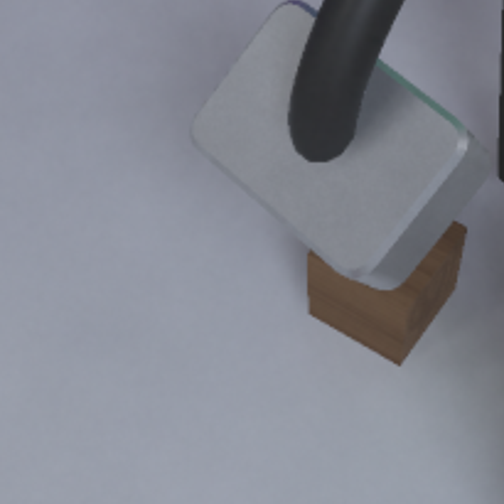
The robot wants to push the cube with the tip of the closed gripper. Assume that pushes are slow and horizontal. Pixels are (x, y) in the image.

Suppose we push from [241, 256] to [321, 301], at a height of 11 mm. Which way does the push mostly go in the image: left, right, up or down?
right

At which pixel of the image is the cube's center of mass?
[385, 272]

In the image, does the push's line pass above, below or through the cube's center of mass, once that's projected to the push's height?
Below it

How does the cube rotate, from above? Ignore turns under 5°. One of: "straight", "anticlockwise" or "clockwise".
anticlockwise
